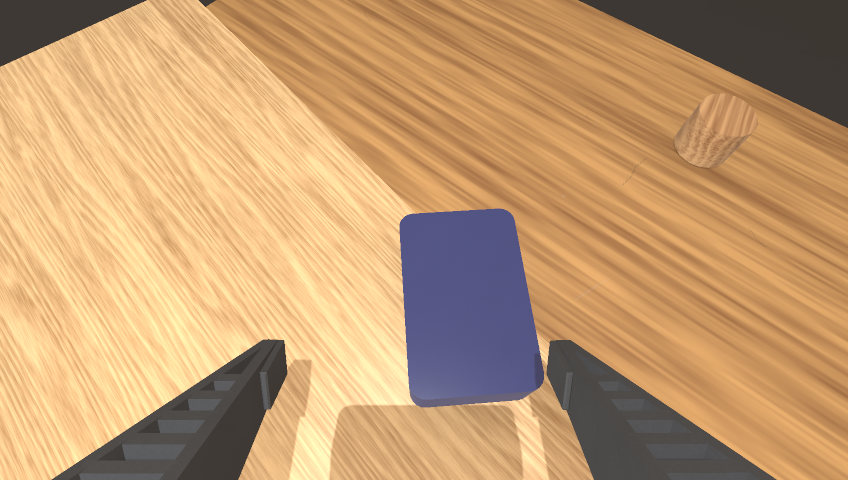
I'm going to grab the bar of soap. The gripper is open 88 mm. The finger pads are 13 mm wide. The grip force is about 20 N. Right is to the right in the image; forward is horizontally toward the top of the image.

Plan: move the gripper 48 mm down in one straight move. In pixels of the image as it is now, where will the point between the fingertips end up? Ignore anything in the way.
[417, 381]

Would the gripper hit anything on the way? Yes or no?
Yes

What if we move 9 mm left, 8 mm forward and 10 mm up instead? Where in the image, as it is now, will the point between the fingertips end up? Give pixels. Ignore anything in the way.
[389, 325]

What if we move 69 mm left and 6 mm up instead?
[203, 352]

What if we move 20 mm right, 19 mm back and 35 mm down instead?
[469, 426]
